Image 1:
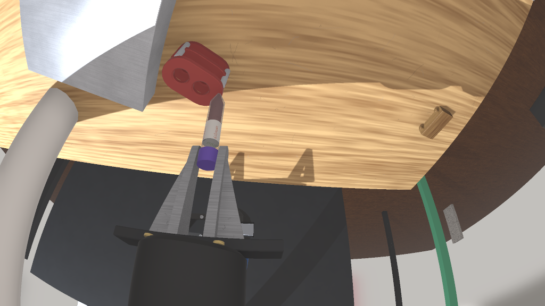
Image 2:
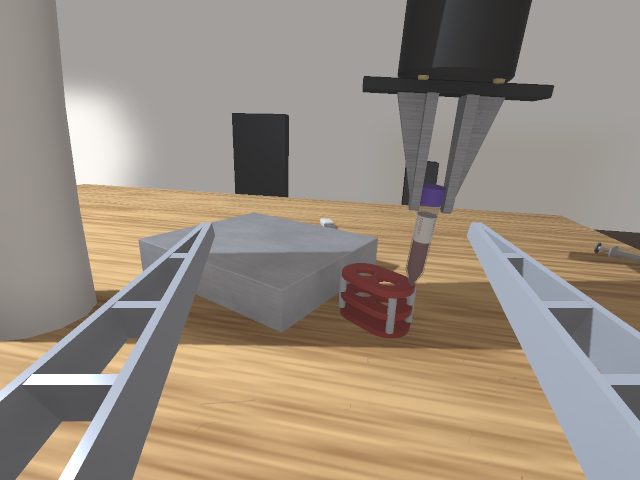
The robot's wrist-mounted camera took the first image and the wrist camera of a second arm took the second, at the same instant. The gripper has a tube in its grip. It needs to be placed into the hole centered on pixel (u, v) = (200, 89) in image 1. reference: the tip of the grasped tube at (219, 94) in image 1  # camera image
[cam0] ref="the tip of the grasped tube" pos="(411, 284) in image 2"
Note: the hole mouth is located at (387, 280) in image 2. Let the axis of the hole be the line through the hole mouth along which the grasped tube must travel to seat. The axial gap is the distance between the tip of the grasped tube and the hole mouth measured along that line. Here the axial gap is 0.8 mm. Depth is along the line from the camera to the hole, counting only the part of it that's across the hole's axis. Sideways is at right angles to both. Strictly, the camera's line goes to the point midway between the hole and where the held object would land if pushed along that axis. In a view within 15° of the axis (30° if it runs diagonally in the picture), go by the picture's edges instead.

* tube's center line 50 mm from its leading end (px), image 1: (210, 145)
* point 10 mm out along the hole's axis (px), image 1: (197, 96)
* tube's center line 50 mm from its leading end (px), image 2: (428, 211)
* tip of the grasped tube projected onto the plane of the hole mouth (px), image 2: (411, 285)
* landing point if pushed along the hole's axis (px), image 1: (219, 93)
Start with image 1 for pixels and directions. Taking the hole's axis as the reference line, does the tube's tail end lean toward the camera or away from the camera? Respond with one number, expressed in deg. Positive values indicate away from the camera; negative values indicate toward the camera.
4
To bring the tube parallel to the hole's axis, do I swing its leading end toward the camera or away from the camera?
away
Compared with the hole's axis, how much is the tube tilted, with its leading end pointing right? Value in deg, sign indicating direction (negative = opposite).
-6
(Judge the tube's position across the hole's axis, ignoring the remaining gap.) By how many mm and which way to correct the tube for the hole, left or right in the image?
16 mm left
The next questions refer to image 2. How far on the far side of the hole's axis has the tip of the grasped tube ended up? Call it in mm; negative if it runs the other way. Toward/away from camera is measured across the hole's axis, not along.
-3
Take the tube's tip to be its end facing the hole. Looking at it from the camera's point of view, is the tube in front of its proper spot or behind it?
front
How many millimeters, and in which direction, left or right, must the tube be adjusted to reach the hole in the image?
16 mm, left
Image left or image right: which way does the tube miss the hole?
Image right
